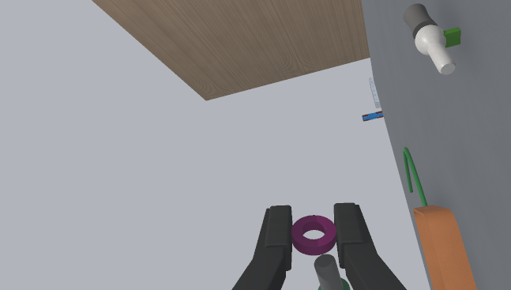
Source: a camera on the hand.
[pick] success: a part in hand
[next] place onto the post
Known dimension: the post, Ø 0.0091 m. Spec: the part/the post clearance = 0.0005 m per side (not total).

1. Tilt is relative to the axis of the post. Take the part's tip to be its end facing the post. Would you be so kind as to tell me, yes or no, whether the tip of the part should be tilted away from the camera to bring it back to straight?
No
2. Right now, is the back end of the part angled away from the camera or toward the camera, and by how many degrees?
Toward the camera, 3 degrees
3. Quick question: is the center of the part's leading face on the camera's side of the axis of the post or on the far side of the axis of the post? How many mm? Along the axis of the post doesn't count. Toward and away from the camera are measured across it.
Far side, 3.5 mm
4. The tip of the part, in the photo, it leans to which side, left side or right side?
left
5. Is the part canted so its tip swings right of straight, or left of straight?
Left
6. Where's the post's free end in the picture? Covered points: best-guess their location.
[324, 260]
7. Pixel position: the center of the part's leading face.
[314, 238]
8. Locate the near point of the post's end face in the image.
[326, 266]
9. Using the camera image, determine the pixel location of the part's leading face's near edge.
[319, 255]
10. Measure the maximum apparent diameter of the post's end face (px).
16 px
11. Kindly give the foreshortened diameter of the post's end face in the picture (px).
13 px
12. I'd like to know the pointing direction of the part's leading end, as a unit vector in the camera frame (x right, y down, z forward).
[0.05, 0.93, 0.36]
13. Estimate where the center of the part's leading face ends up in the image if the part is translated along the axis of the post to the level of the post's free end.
[319, 255]
